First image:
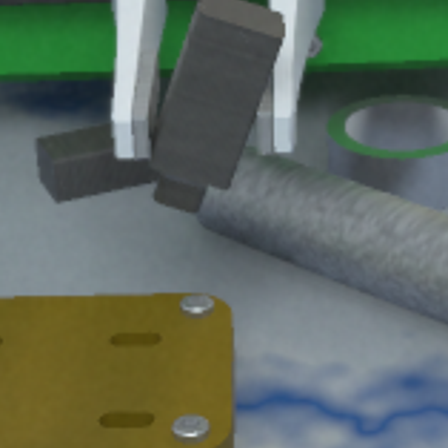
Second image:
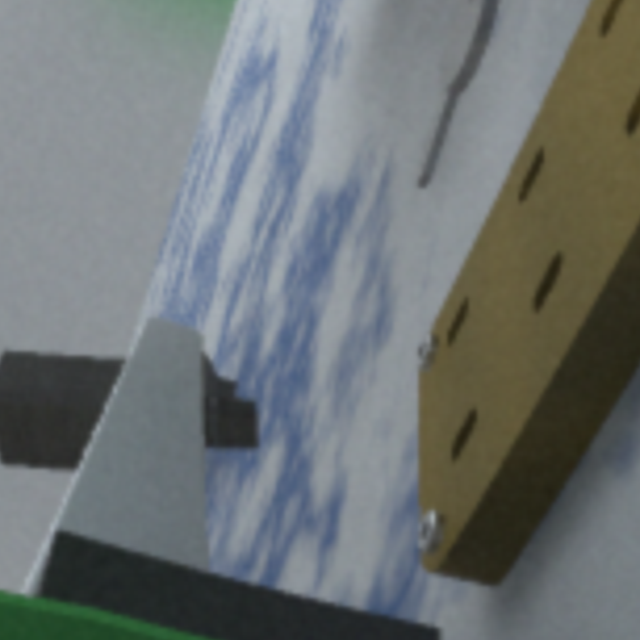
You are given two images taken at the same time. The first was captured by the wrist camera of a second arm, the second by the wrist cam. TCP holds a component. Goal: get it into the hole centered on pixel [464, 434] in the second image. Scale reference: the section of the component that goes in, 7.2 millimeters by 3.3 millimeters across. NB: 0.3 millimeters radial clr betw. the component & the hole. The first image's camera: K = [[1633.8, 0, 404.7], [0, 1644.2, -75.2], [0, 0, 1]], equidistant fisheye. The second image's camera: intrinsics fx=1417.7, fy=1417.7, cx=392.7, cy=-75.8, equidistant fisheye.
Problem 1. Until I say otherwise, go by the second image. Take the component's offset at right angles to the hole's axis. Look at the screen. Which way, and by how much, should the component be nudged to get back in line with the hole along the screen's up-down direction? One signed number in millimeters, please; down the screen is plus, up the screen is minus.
-5.4 mm
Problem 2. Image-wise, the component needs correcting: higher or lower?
Higher
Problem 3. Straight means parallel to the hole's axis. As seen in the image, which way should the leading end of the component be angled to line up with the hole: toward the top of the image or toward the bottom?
bottom
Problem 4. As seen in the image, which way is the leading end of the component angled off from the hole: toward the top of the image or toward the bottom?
top
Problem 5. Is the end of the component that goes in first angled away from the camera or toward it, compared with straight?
toward
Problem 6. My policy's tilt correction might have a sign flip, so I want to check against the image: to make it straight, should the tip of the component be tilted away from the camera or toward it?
The tip should be tilted away from the camera.
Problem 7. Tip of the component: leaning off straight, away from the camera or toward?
Toward
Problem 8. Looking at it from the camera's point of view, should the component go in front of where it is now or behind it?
front
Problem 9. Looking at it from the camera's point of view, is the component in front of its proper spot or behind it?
behind
